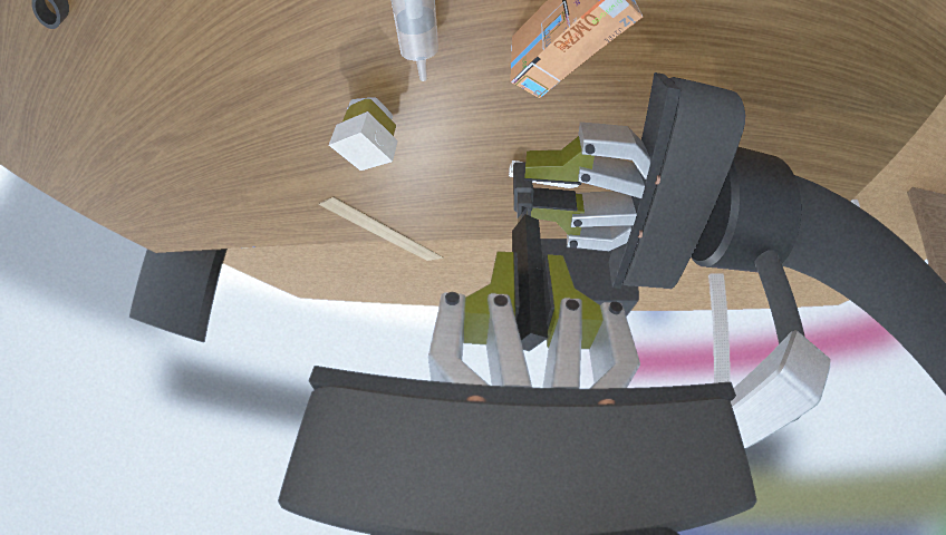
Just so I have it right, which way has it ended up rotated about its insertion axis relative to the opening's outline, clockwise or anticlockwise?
Clockwise
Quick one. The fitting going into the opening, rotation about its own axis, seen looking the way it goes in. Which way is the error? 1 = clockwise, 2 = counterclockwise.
1
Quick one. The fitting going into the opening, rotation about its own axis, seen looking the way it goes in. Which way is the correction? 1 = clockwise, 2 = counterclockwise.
2
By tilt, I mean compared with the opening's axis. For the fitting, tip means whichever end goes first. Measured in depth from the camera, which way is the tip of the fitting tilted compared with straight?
Toward the camera
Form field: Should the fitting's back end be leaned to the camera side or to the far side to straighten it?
The back end should be leaned 3° to the camera side.
